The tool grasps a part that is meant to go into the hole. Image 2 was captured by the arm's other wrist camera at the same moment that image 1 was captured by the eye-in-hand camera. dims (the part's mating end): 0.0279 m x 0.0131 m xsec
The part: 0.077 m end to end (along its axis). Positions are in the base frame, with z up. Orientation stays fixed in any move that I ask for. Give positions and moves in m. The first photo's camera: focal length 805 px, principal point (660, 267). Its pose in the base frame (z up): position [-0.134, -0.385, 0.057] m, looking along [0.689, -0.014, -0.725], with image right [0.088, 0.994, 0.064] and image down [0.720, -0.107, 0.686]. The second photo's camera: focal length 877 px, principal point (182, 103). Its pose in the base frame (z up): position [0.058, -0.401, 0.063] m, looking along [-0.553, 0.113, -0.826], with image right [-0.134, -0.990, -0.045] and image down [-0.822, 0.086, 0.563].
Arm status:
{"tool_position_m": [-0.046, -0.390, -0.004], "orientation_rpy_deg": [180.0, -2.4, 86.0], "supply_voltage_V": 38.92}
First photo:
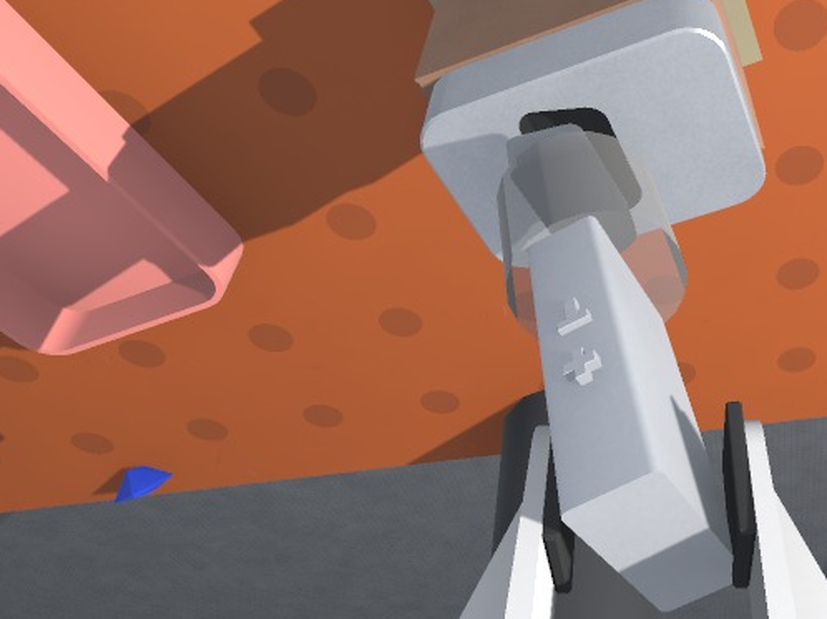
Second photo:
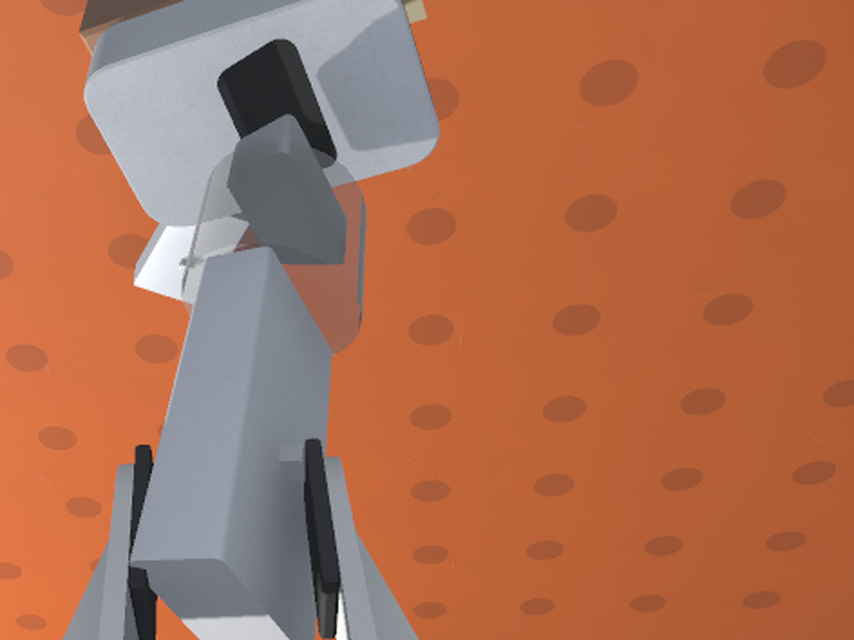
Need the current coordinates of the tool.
[-0.046, -0.390, -0.004]
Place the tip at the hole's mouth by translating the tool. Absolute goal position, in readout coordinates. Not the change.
[-0.040, -0.388, -0.015]
